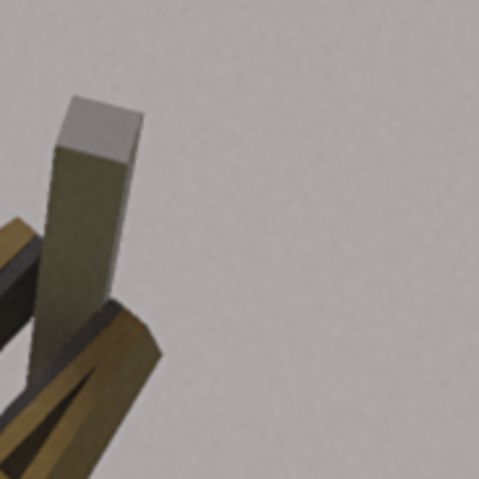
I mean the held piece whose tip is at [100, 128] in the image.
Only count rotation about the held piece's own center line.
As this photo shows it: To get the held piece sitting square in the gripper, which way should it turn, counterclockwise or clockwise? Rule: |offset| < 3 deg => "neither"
clockwise
